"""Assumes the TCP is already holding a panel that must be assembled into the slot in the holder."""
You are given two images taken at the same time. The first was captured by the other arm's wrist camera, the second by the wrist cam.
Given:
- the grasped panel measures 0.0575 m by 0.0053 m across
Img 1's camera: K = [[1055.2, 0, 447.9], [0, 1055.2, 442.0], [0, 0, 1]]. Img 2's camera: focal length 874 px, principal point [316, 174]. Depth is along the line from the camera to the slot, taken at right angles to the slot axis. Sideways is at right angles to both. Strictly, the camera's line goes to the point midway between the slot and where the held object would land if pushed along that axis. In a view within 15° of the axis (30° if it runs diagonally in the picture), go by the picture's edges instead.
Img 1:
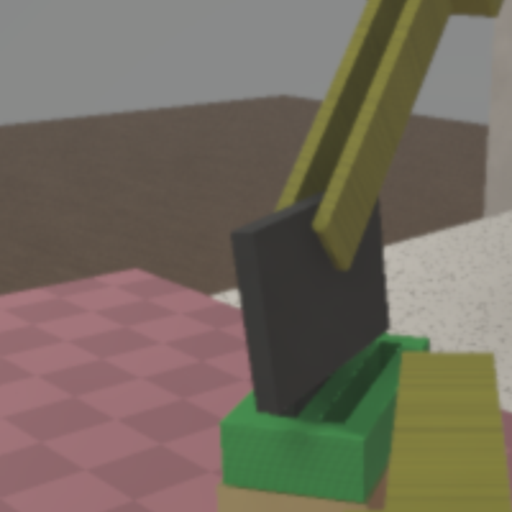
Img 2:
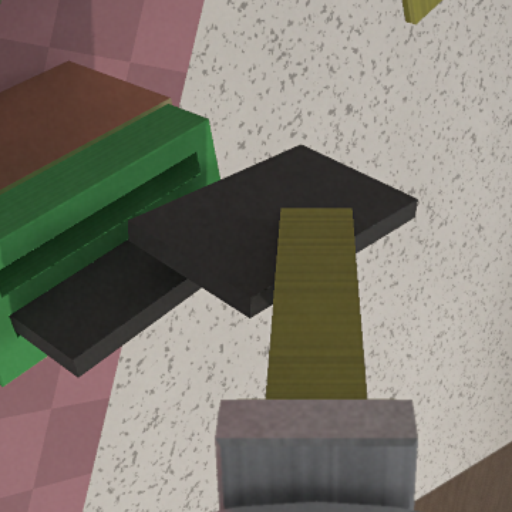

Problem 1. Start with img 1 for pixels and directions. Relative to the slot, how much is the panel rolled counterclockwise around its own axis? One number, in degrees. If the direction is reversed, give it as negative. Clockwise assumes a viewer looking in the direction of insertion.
-9.9
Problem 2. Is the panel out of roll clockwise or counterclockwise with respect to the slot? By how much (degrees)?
clockwise, 9.9°
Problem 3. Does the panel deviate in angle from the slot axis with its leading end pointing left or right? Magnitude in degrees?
right, 5.6°
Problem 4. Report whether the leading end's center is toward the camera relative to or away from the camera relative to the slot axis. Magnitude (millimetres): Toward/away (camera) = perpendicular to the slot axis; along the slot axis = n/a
toward, 24 mm
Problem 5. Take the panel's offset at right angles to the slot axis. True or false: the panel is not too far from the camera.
True
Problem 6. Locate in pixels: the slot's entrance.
[364, 378]
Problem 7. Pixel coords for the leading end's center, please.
[330, 367]
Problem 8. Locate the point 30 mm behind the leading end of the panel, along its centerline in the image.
[315, 239]
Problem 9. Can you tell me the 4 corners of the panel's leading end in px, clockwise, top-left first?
[256, 413], [371, 328], [390, 329], [278, 415]
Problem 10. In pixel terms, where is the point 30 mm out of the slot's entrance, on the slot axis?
[364, 265]
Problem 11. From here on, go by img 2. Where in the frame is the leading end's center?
[221, 187]
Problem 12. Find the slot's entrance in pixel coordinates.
[106, 219]
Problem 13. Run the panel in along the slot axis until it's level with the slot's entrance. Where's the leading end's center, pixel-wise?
[188, 173]
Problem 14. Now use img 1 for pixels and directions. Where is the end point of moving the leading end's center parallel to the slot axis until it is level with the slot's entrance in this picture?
[330, 415]
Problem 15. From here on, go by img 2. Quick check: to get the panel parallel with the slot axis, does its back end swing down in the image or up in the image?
up
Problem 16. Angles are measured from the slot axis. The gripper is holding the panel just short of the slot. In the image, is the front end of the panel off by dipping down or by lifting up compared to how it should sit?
up
